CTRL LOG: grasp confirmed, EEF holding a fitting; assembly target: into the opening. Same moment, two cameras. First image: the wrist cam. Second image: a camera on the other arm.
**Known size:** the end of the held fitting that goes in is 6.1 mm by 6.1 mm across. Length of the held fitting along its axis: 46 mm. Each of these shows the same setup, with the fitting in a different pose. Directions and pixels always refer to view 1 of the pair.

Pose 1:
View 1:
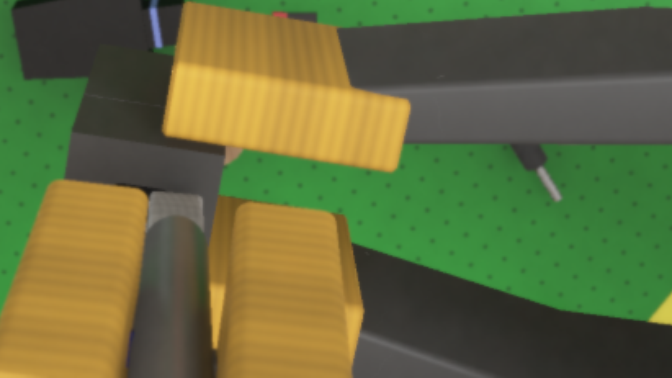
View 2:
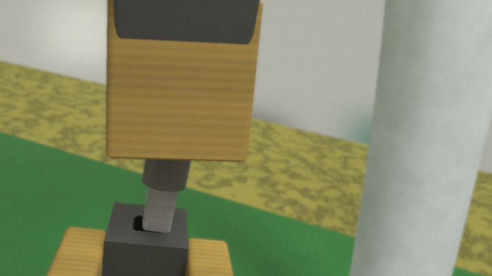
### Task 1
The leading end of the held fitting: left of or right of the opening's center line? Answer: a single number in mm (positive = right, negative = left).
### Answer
+4.4

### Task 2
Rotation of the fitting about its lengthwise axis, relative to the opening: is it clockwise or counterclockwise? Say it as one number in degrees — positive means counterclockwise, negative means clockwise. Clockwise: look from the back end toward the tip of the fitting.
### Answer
+3

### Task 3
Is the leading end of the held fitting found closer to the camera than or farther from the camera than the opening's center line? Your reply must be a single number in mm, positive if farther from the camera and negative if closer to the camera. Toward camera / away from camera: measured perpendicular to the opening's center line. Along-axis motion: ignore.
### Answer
-1.5

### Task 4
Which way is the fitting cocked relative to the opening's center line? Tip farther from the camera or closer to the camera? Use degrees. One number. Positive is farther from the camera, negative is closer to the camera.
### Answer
+4

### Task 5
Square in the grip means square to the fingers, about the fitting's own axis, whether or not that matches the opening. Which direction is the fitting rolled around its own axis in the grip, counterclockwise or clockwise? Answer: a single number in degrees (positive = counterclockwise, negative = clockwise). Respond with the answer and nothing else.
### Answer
0
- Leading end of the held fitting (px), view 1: [174, 216]
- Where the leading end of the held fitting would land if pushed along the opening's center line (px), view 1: [174, 206]
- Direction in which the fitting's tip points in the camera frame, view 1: [-0.06, -0.19, 0.98]

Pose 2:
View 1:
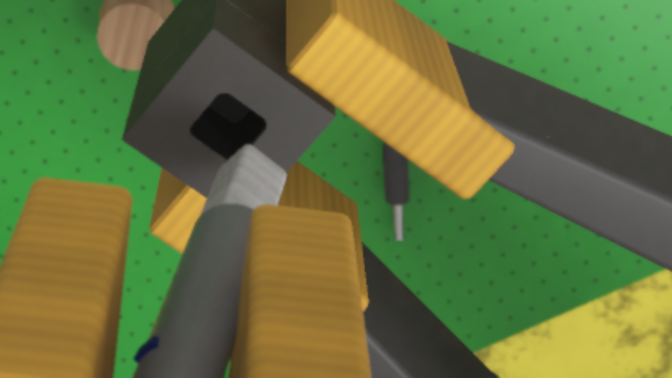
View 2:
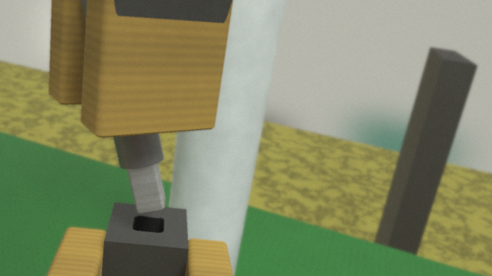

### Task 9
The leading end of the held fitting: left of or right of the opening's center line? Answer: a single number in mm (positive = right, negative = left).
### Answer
+3.2

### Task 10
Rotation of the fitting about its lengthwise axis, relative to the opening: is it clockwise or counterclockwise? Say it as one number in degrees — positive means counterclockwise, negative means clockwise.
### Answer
-1

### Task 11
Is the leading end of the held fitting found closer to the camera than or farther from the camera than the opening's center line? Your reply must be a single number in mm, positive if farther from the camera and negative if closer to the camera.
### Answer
+1.9

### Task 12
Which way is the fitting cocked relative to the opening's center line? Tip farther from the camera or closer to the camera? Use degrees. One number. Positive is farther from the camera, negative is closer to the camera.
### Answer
-13

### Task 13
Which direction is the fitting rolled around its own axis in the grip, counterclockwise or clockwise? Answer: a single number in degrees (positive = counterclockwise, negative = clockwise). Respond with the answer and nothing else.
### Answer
-30
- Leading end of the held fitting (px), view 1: [253, 171]
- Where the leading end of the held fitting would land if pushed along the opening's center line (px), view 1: [253, 143]
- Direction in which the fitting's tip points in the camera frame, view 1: [0.23, -0.48, 0.85]

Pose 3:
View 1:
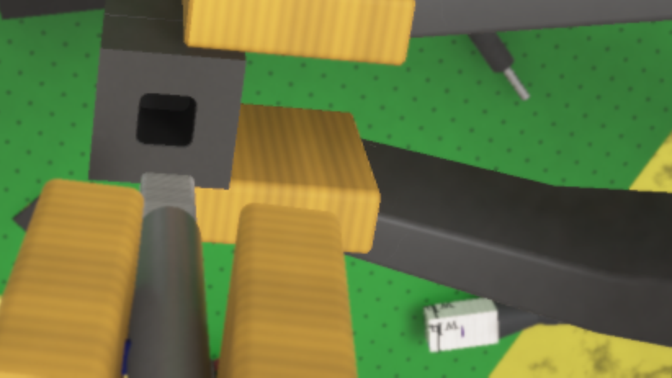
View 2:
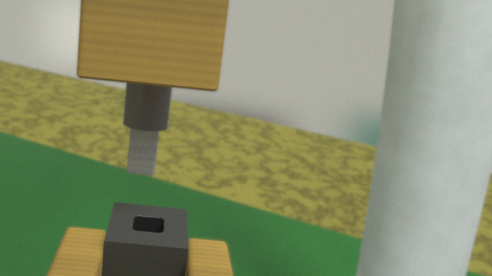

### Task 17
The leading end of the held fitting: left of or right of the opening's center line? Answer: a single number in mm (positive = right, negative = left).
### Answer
-0.3

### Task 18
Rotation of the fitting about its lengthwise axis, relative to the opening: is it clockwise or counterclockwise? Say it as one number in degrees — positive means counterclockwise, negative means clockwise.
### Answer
0

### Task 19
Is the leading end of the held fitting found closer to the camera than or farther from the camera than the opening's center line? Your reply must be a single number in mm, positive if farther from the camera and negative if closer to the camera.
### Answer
+2.9

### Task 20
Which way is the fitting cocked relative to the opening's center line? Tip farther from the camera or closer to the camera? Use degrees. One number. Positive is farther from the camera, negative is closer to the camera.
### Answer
0

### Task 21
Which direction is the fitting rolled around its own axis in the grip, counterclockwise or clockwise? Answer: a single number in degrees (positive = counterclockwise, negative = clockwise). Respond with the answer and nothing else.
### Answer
0
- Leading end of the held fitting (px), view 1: [165, 196]
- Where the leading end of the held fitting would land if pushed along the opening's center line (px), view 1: [164, 141]
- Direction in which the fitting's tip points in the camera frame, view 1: [-0.08, -0.30, 0.95]

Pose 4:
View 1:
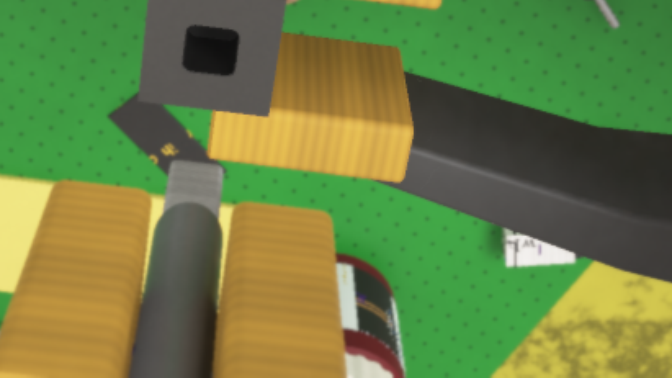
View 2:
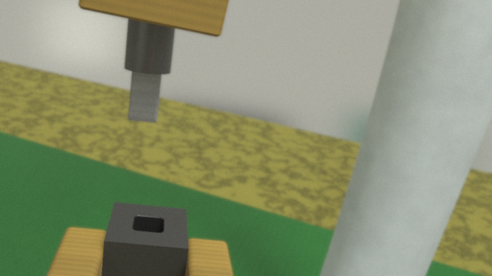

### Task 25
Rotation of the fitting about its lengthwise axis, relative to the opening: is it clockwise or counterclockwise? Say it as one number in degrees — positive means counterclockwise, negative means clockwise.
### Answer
0

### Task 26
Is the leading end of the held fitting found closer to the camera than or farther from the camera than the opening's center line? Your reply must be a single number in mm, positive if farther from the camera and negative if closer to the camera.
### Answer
+3.6

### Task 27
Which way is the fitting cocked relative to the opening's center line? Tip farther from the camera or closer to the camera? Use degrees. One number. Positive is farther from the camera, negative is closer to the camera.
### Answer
0

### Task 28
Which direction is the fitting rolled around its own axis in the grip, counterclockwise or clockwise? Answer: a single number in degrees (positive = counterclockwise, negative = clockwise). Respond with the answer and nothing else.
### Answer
0
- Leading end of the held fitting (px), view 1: [194, 183]
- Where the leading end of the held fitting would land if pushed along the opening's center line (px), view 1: [208, 74]
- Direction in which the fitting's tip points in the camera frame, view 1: [0.03, -0.38, 0.92]
